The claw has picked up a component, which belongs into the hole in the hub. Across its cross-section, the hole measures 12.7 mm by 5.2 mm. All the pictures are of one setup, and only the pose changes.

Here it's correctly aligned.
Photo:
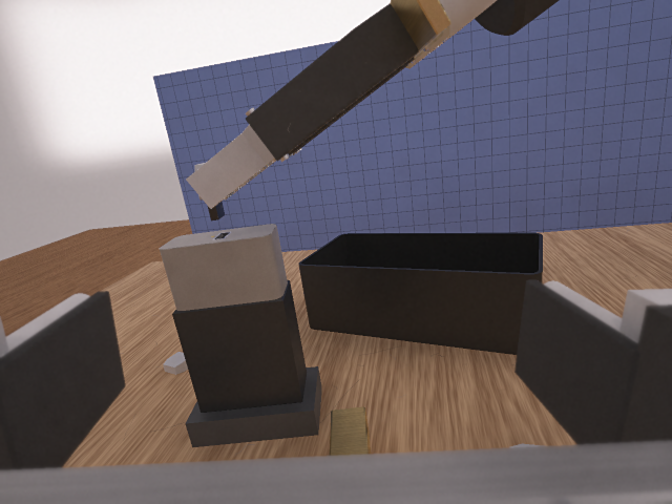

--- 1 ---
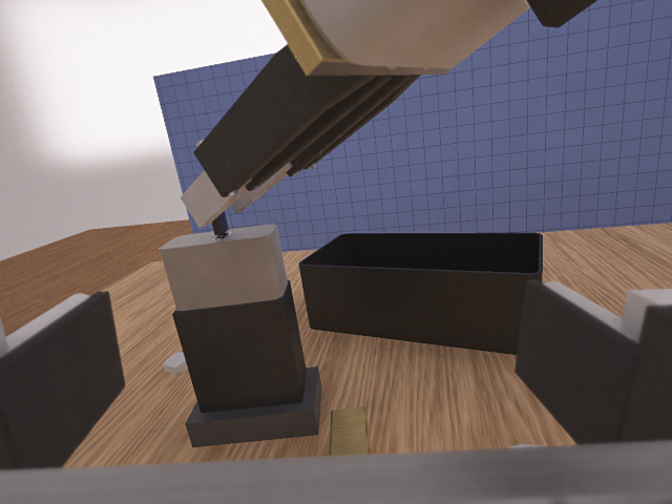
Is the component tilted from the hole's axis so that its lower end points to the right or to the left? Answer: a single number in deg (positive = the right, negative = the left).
0
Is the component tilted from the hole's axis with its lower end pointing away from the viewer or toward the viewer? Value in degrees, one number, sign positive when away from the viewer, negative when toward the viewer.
0
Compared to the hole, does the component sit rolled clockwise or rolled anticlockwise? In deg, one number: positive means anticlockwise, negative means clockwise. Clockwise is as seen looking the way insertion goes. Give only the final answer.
0
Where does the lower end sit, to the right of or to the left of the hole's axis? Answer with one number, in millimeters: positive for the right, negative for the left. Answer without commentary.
0.2

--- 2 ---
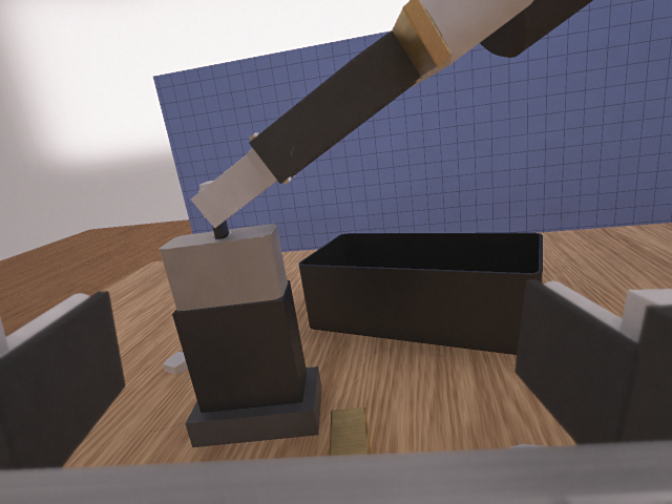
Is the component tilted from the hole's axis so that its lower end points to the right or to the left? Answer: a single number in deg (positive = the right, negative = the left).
0
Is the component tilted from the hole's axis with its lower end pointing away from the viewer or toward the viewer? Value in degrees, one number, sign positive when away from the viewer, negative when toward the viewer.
0
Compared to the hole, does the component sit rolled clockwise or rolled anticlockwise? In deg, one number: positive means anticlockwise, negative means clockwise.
0
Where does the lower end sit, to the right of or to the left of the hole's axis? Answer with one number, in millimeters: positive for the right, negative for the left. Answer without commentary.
0.0

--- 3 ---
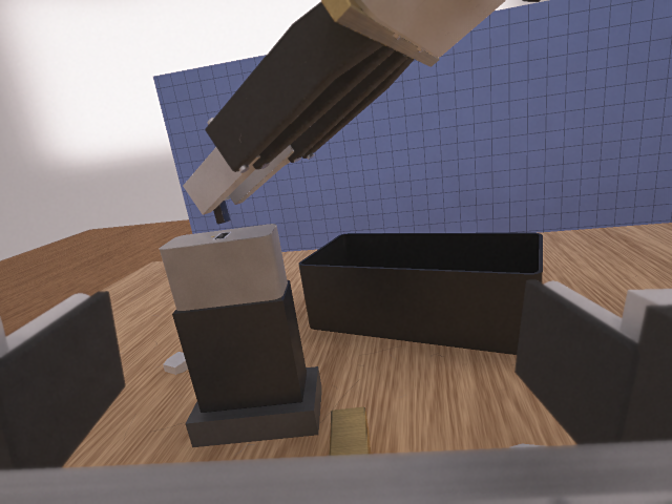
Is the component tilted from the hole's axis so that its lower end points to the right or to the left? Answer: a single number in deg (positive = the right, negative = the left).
2
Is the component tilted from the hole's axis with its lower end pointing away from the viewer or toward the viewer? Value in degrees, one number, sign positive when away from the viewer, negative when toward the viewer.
-8
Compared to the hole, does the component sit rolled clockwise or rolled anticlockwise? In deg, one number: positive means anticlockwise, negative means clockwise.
2
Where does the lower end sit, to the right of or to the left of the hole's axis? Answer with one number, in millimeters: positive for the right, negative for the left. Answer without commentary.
2.5
